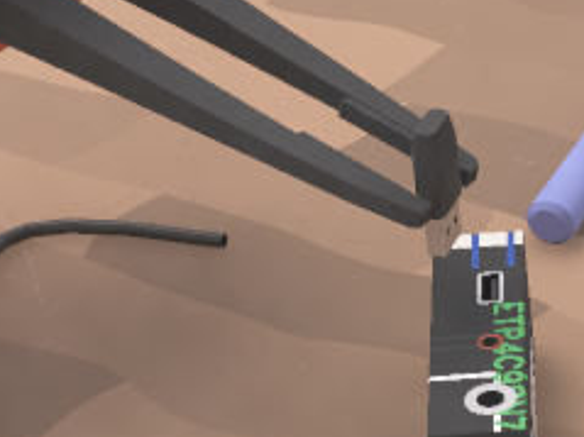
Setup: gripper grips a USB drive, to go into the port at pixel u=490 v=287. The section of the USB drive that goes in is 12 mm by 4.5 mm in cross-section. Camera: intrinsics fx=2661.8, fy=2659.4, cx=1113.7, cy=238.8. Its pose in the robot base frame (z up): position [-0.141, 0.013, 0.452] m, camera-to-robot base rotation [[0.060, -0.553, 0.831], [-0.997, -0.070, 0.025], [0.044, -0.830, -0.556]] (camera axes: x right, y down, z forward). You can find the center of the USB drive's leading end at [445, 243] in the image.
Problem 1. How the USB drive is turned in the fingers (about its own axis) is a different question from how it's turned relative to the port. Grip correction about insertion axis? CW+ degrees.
+13°
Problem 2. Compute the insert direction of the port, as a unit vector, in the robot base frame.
[0.00, 0.00, -1.00]
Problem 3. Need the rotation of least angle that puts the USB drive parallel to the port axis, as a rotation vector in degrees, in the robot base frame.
[0, 0, 0]
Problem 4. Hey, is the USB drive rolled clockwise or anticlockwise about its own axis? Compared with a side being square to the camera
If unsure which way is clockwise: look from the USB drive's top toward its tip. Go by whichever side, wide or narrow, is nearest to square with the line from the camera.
Clockwise
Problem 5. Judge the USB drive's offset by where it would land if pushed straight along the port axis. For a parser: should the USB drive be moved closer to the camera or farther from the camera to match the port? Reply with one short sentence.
It should be moved farther from the camera.
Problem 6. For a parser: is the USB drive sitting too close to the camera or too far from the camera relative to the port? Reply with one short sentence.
It is too close to the camera.
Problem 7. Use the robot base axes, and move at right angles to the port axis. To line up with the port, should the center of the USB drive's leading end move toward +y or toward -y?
-y
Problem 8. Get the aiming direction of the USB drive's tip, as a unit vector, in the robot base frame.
[0.00, 0.00, -1.00]
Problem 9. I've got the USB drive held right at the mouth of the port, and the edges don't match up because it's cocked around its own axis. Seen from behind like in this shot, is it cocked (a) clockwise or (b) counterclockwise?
a
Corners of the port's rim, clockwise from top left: [480, 274], [500, 273], [500, 300], [480, 302]
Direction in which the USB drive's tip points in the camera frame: [-0.04, 0.83, 0.56]
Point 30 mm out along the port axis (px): [480, 188]
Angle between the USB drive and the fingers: 72 degrees
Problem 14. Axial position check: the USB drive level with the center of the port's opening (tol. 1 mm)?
No
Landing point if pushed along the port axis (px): [452, 303]
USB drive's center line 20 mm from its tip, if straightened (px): [437, 176]
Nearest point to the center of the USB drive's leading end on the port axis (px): [484, 228]
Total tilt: 0 degrees
